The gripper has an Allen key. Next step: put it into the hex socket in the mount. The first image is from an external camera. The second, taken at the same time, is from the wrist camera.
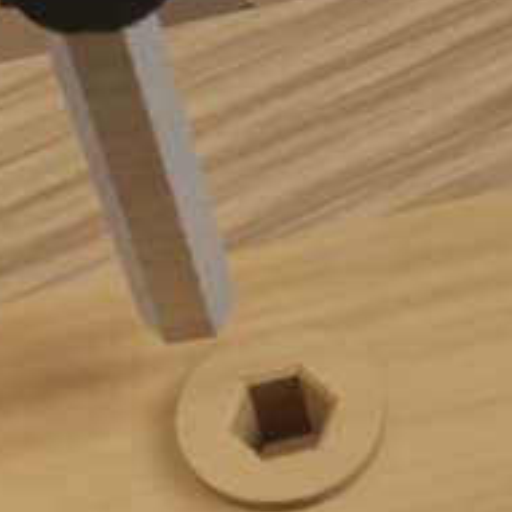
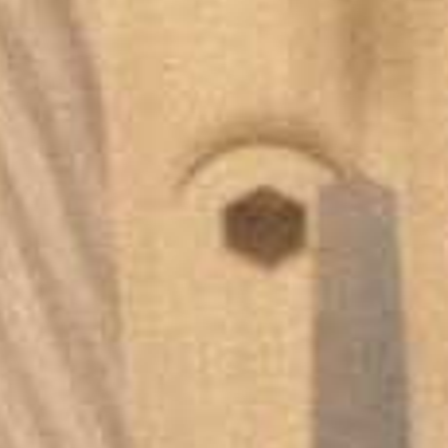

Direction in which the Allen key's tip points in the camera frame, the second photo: [0.01, -0.32, 0.95]
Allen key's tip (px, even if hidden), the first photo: (189, 309)
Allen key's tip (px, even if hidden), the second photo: (355, 206)
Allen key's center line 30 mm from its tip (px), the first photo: (119, 86)
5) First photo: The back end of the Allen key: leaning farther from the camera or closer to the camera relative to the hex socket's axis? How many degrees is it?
0°
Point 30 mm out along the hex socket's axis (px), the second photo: (250, 424)
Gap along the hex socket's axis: 5 mm
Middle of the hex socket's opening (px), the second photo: (265, 228)
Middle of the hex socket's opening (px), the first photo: (279, 413)
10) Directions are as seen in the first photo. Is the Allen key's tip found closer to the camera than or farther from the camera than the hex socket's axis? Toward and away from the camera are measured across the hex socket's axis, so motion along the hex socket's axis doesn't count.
Farther
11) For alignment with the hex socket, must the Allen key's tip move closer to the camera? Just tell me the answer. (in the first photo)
Yes
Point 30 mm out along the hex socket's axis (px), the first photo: (221, 204)
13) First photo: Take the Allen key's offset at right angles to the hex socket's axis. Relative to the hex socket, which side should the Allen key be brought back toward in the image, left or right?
Right
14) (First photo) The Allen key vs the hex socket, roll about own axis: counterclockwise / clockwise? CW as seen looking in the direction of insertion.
Clockwise
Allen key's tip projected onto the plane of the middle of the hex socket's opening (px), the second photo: (355, 177)
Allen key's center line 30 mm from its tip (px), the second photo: (358, 408)
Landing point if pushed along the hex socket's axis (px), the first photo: (200, 344)
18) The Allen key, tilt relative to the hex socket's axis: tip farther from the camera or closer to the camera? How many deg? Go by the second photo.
0°
